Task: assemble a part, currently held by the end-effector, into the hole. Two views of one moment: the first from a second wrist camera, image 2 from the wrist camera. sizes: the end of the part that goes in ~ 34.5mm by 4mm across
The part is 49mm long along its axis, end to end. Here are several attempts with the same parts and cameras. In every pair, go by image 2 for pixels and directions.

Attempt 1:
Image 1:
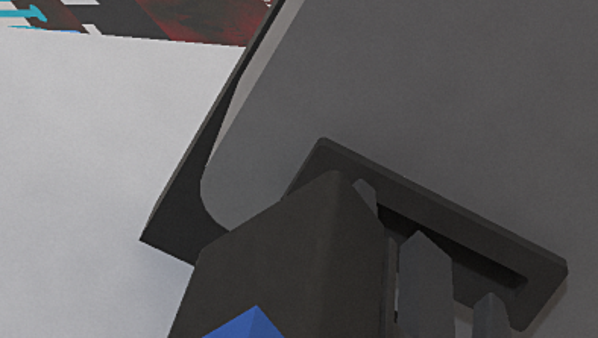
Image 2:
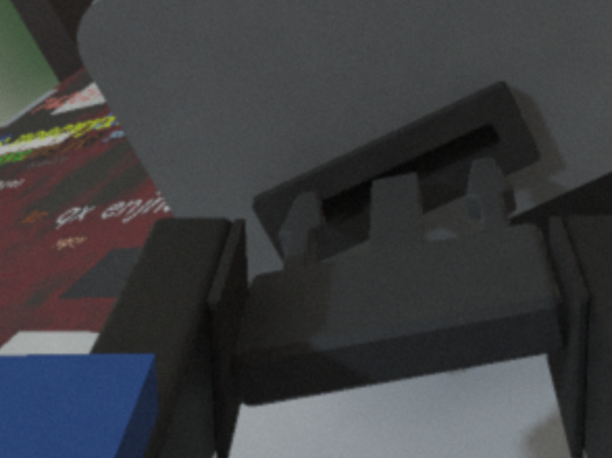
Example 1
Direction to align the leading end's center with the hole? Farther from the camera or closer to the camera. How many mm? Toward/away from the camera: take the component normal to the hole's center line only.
0 mm
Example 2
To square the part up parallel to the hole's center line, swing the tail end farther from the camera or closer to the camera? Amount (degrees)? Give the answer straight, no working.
2° farther
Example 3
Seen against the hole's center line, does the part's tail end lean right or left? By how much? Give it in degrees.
2° left
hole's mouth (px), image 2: (396, 181)
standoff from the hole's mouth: 2 mm

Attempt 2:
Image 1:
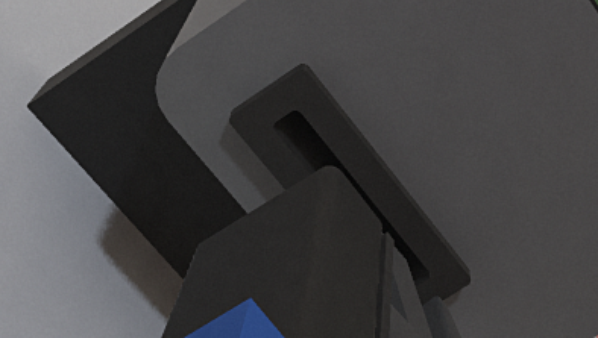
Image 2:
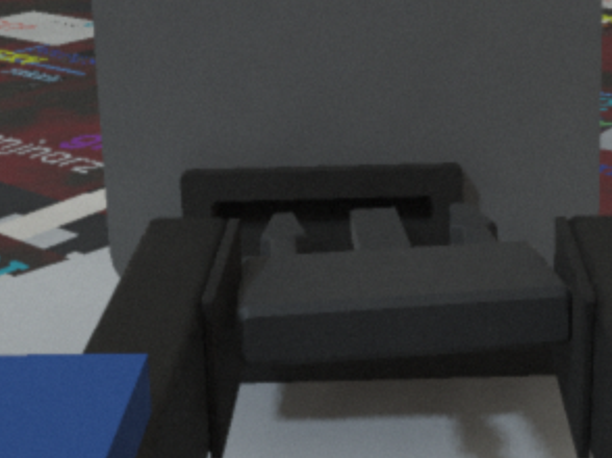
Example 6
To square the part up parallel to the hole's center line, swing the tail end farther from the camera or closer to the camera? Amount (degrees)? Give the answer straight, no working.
8° farther
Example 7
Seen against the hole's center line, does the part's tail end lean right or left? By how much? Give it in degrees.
4° right
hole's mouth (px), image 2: (322, 213)
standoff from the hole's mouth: 3 mm

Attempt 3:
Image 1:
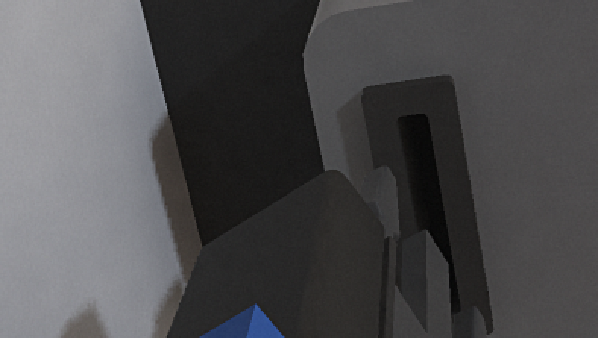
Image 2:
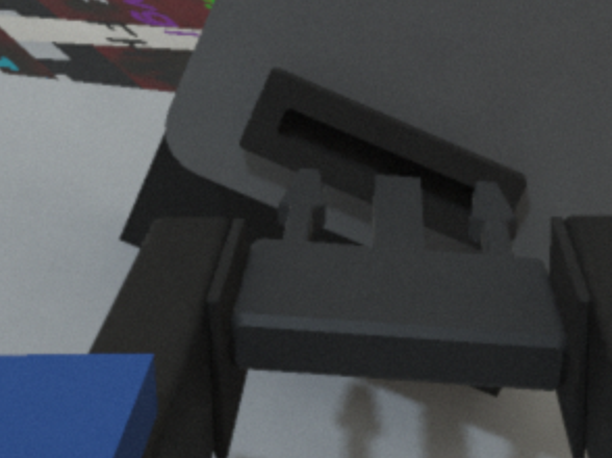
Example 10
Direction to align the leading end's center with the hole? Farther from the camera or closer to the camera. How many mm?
2 mm closer
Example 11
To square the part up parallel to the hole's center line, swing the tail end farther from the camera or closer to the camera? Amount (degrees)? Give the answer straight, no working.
0°
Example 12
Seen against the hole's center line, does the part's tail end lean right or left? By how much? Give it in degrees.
1° right
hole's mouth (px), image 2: (383, 164)
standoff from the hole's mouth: 4 mm

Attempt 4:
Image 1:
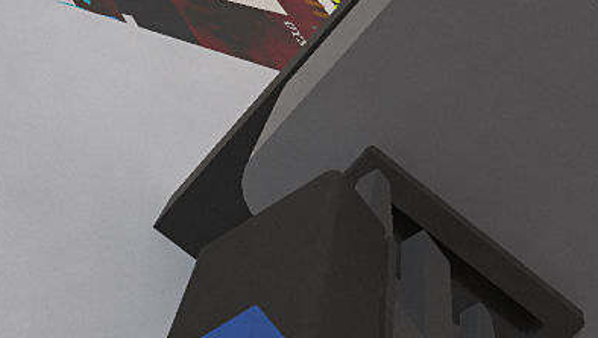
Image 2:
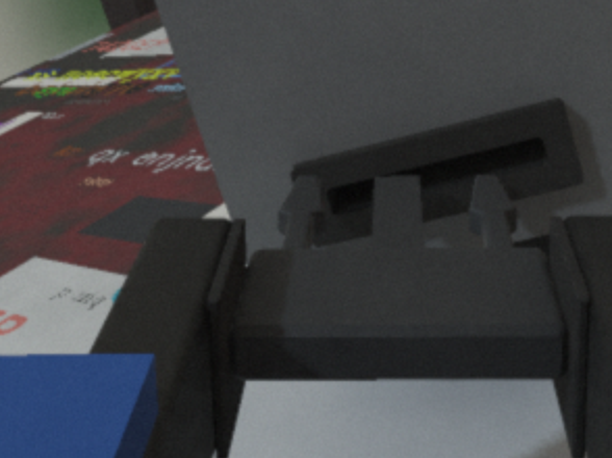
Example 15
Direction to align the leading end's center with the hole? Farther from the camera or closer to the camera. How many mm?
1 mm closer
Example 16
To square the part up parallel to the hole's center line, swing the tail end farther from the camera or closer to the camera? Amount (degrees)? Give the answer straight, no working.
1° farther
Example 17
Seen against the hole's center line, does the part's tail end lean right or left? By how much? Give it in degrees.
3° right
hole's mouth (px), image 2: (435, 177)
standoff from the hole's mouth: 3 mm

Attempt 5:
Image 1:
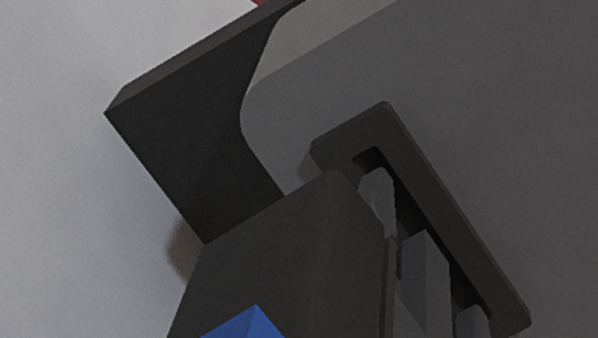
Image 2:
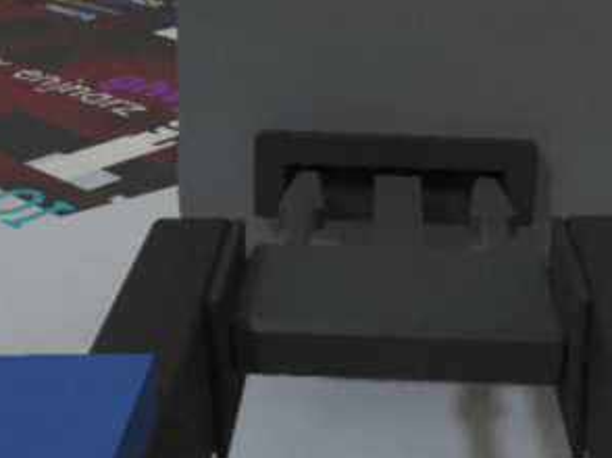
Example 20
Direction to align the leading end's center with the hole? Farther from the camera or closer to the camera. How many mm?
0 mm
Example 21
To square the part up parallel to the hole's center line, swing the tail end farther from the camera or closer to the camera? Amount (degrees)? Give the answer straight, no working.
0°
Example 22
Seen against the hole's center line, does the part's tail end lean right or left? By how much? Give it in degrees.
0°
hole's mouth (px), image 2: (395, 181)
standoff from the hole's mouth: 3 mm

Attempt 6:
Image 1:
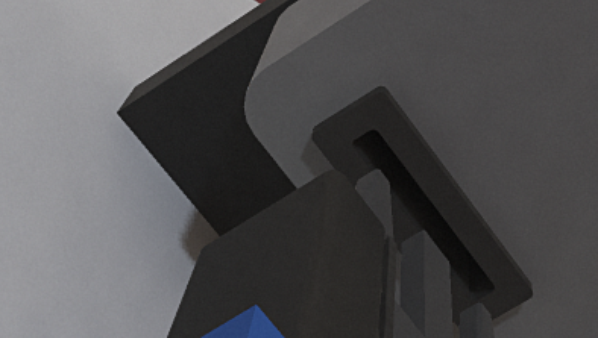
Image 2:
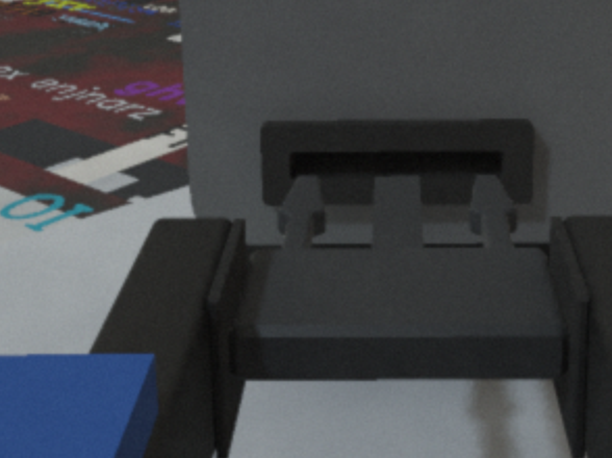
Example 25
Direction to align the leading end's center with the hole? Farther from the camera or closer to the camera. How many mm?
0 mm
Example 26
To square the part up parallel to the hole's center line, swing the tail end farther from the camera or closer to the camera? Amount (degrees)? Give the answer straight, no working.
0°
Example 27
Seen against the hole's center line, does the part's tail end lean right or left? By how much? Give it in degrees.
0°
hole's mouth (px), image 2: (396, 165)
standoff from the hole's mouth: 9 mm
